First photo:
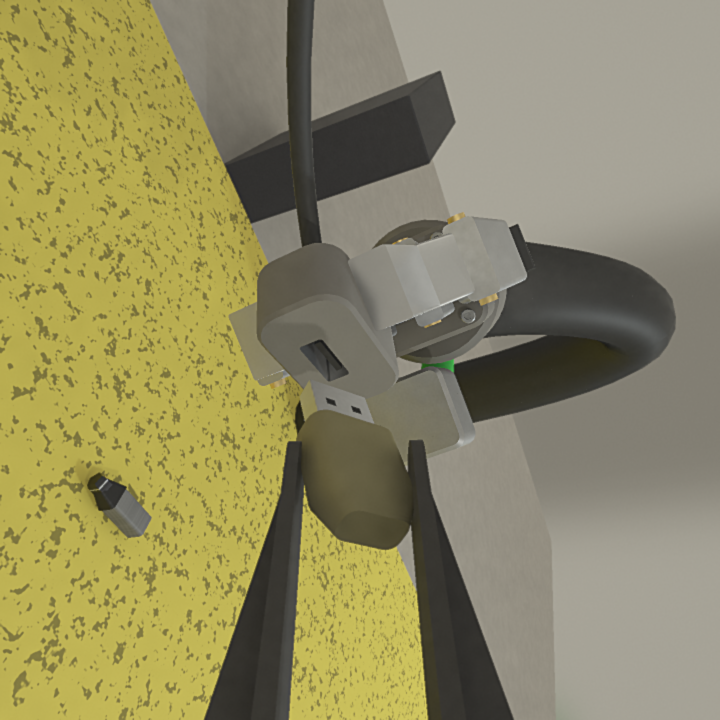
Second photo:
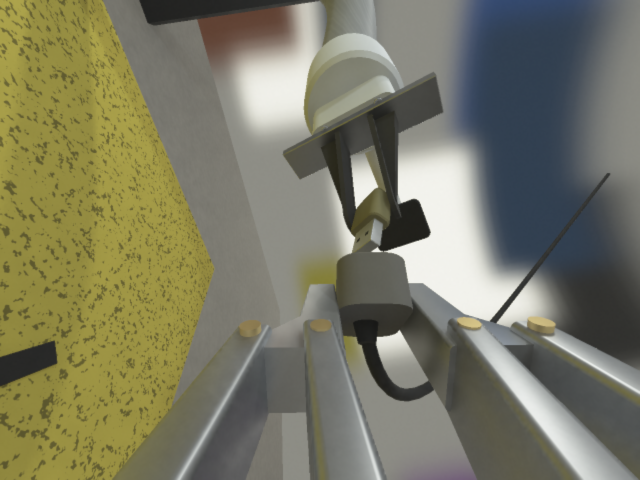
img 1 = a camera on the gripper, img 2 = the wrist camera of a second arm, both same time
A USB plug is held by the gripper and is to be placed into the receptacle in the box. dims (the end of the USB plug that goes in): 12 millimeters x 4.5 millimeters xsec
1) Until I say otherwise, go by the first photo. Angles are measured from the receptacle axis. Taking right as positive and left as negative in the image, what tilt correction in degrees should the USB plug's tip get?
7°

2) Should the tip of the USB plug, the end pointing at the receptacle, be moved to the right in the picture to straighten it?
Yes

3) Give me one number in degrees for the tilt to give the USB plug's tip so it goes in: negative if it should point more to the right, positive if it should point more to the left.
-7°

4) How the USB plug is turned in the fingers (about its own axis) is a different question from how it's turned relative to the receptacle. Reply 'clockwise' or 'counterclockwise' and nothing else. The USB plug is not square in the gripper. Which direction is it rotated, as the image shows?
clockwise

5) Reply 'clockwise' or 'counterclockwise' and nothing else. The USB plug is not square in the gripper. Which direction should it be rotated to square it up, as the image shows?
counterclockwise

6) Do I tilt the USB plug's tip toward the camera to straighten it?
Yes.

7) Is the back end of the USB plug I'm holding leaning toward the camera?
Yes.

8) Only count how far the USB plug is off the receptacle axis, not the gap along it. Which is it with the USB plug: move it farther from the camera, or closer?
Move it farther from the camera, 3.2 mm.

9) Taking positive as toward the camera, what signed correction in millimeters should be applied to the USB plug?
-3.2 mm

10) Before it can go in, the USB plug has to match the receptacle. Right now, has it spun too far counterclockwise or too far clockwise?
counterclockwise

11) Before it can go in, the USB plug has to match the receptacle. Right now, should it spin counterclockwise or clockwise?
clockwise

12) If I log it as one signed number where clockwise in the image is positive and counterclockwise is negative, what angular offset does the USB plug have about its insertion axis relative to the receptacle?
-32°

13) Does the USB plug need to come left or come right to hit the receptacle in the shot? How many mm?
Left, 0.8 mm
